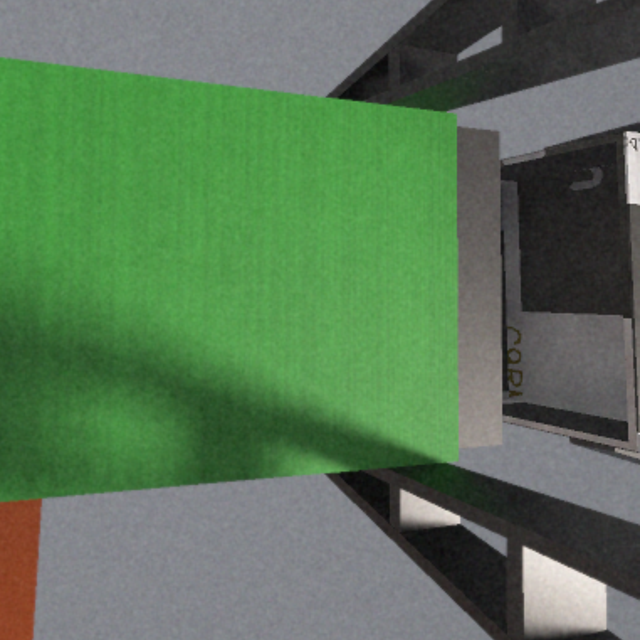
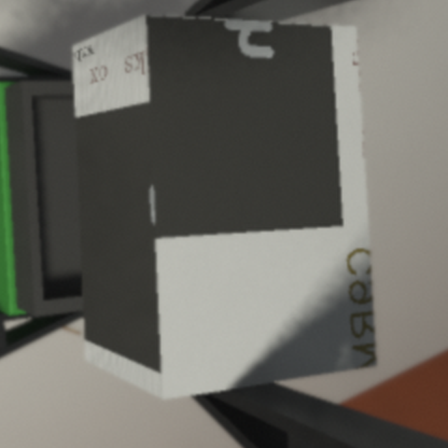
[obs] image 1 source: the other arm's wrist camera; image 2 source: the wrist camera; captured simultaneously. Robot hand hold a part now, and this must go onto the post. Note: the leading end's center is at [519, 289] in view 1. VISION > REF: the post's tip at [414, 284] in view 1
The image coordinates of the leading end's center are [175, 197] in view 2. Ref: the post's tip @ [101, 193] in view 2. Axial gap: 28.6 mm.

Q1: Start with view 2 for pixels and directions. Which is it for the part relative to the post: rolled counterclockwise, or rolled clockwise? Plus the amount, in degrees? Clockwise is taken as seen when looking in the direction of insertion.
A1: 1° clockwise
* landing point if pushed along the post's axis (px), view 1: [414, 287]
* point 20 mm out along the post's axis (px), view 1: [488, 286]
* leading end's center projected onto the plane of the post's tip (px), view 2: [101, 195]
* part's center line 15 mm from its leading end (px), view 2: [227, 198]
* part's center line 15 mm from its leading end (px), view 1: [569, 290]
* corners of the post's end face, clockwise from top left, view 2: [21, 81], [162, 80], [176, 298], [34, 316]
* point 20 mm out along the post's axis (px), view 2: [149, 193]

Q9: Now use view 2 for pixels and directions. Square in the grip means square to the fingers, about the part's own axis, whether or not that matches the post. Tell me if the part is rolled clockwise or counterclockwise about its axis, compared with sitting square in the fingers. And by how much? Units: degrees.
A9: 3° counterclockwise
